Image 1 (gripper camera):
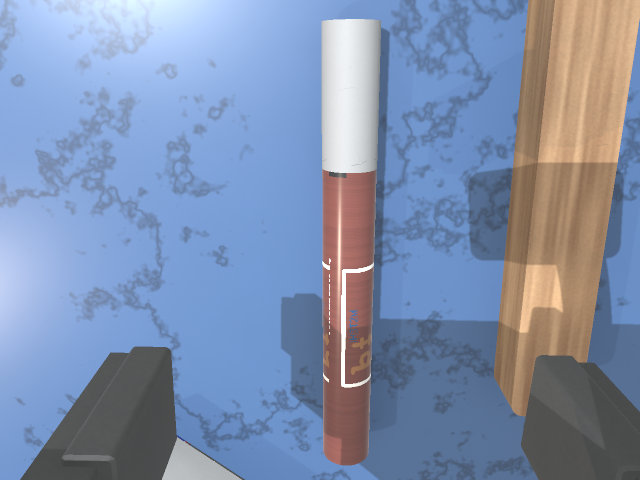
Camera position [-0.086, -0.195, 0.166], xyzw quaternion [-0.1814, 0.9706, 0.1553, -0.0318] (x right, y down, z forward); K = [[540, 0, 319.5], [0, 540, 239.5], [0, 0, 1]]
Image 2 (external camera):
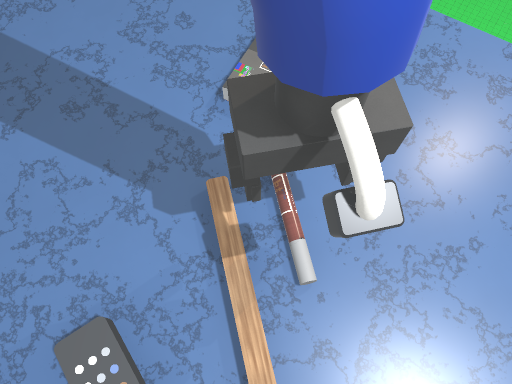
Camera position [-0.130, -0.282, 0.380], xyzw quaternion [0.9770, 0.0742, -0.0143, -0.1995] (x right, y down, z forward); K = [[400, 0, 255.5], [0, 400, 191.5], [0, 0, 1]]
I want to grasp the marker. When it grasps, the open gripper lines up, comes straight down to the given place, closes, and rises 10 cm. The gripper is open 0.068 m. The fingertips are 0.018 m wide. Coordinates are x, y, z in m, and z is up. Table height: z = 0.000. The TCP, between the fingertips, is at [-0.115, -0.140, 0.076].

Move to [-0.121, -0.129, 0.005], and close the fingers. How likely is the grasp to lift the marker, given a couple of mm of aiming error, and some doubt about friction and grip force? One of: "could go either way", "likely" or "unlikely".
likely

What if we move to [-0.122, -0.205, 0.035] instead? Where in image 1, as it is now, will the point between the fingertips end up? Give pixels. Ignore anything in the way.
[473, 78]

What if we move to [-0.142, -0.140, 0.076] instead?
[476, 440]

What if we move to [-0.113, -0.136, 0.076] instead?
[336, 412]

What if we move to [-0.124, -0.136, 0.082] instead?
[390, 450]

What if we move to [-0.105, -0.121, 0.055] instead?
[279, 397]

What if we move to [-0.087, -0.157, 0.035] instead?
[262, 213]
